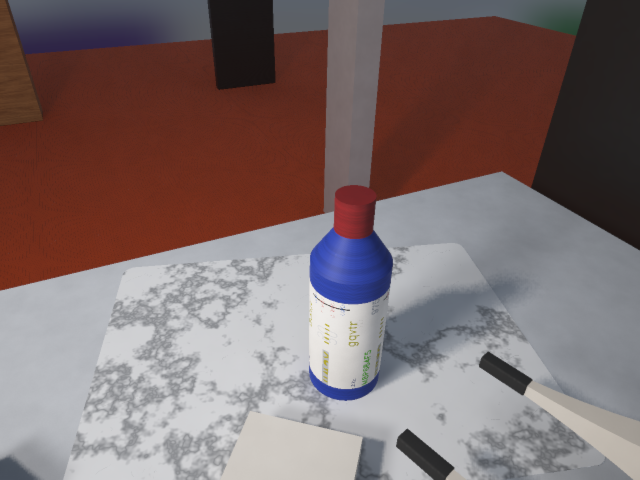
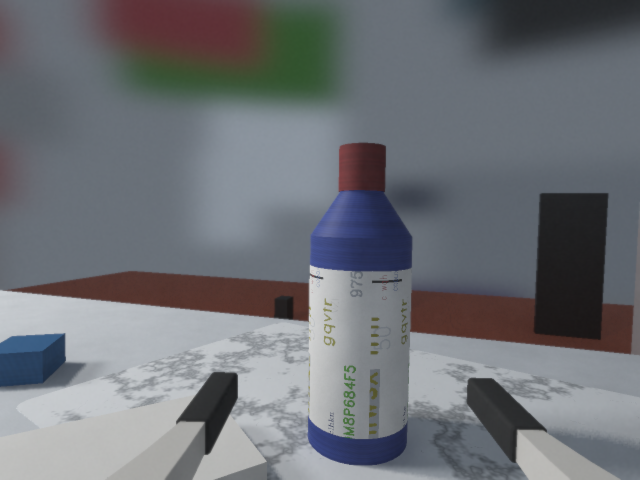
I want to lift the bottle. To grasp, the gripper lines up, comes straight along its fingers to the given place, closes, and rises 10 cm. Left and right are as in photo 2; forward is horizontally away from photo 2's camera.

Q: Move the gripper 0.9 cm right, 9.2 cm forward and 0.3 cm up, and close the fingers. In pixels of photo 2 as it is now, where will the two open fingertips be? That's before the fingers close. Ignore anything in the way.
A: [285, 316] and [424, 319]

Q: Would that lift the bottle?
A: Yes.
